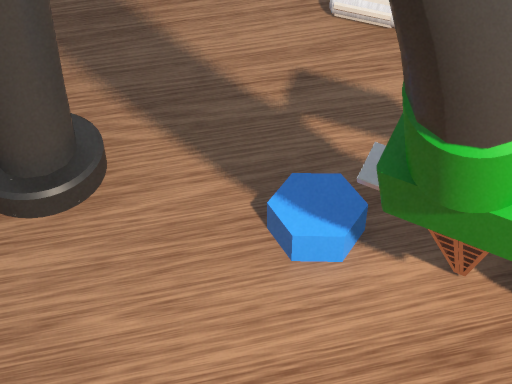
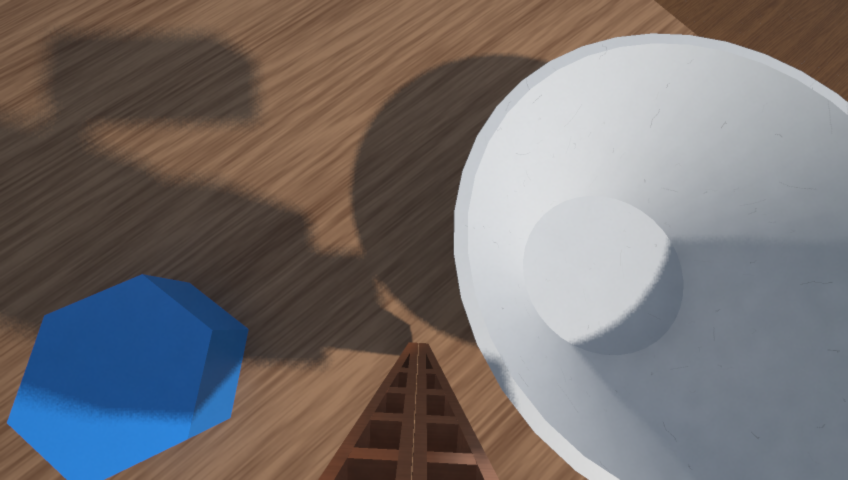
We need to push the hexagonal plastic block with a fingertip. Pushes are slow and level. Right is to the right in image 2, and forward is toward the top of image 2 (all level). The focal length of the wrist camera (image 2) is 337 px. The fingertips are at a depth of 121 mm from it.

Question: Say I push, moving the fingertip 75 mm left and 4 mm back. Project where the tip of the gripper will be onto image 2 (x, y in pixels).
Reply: (203, 367)

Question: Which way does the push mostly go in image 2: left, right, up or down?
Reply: left

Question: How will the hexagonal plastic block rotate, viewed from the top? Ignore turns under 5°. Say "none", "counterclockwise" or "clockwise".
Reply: none
